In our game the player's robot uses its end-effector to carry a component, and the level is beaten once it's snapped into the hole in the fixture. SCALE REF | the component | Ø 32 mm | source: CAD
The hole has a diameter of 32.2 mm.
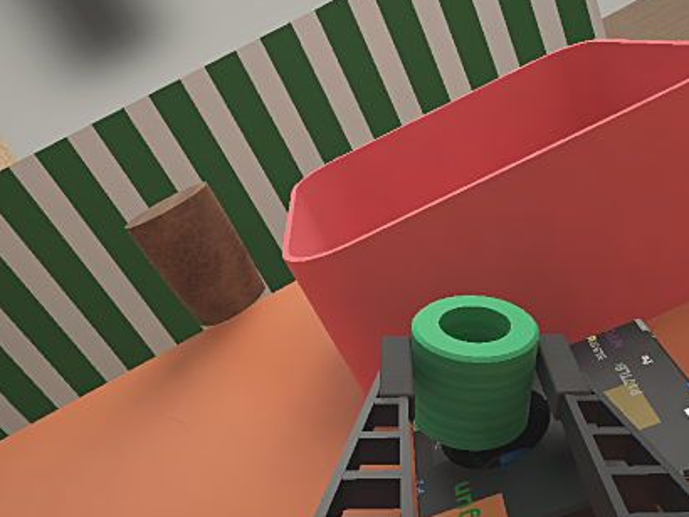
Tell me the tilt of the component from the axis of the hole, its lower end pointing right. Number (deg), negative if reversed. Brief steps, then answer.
Lower end at [469, 410]
20 mm back along its center line: [473, 349]
If it were straight, that would be at [441, 354]
The difference has a component of 30.5 px right
At about 3.84 px/mm, that's 30.5 / 3.84 = 7.9 mm
Its tail end leans asin(7.9 / 20) = 23° that way, so its lower end points left
=> -23
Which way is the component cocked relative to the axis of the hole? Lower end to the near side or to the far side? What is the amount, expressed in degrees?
far side, 5 degrees
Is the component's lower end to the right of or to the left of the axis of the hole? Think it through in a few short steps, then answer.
Lower end at [469, 410], hole at [493, 424]
Gap along the axis ≈ 7.6 mm
Pushed straight in, it lands at [478, 429]
Its miss has a component of 15.6 px left
Scale that way ≈ 3.56 px/mm
Offset = 15.6 / 3.56 = 4.4 mm
=> left
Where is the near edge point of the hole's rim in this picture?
[512, 461]
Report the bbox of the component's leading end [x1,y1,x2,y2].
[411, 376, 527, 450]
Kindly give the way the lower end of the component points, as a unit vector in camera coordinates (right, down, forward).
[0.01, 0.87, 0.50]
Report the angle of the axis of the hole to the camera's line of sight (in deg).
50 degrees
